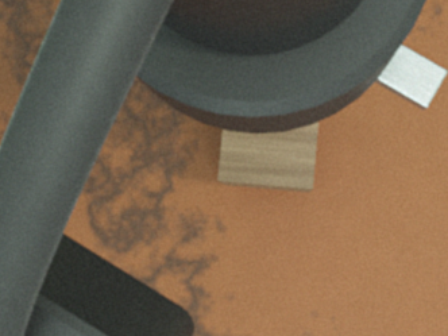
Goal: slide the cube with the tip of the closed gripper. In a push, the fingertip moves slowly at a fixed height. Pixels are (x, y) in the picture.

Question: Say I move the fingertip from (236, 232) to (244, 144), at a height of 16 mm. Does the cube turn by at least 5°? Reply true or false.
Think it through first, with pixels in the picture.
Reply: In the picture, it goes mostly up.
The center of mass is at (270, 142).
The push's line passes left of the center of mass.
Pushing up, left of the center of mass, turns it clockwise.
Answer: true
